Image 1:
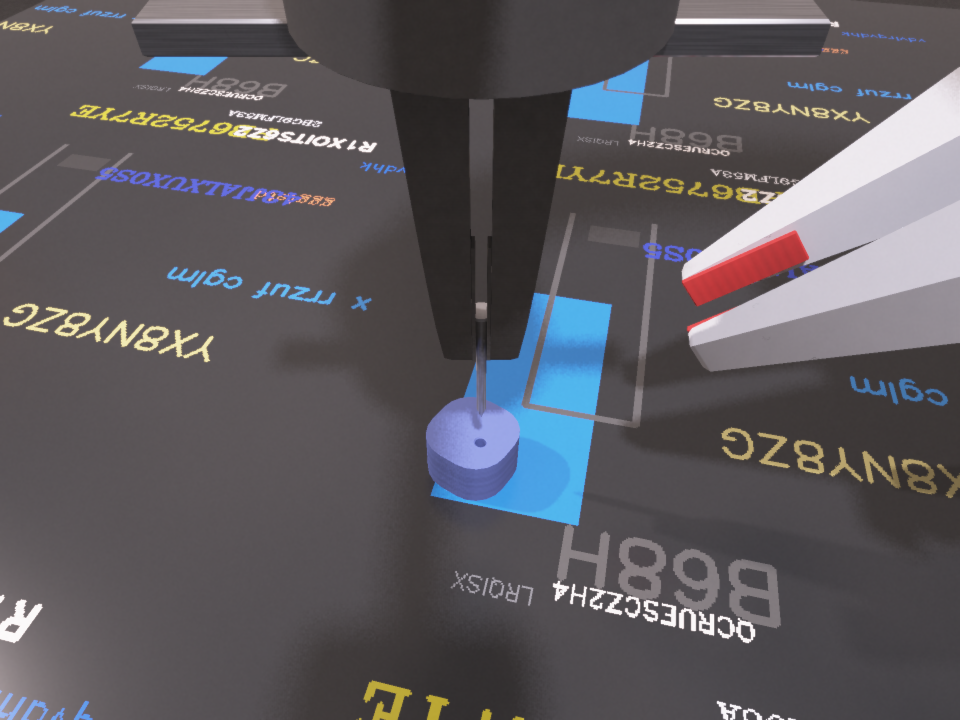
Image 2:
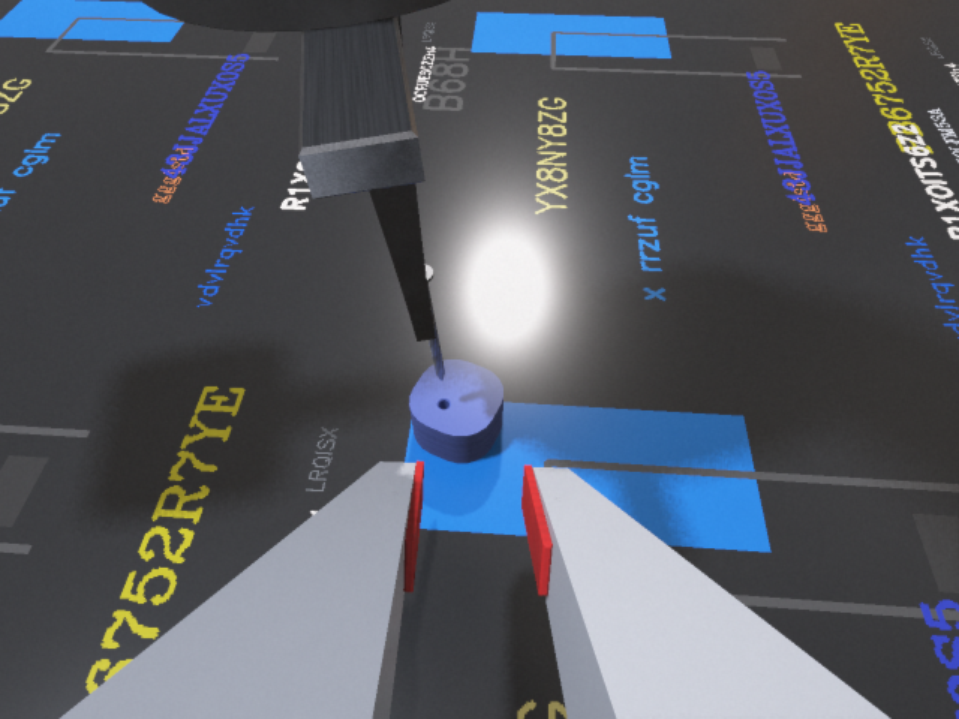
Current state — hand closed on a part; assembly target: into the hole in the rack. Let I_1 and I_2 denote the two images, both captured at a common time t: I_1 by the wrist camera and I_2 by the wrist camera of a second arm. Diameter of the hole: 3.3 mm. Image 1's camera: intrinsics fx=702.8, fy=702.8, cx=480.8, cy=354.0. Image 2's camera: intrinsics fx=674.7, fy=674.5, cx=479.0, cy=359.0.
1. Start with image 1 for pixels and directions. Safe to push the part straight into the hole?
Not yet. Swing the part's back end 4.0 degrees away from the camera, pivoting on its tip. Then guide it straight in.

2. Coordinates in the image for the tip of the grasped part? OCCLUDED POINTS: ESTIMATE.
(481, 416)

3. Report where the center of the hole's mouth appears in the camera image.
(480, 442)

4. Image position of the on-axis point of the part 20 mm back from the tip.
(481, 369)

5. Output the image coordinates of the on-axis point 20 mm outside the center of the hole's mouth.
(481, 394)

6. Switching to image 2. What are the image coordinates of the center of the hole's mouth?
(443, 404)

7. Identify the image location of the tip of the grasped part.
(442, 380)

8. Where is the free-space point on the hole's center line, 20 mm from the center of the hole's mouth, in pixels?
(440, 361)

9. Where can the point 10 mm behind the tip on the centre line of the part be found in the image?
(437, 358)

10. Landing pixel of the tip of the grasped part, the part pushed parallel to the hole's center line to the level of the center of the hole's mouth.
(443, 404)

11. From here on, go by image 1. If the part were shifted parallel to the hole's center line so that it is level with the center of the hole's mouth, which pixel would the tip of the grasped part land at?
(480, 442)
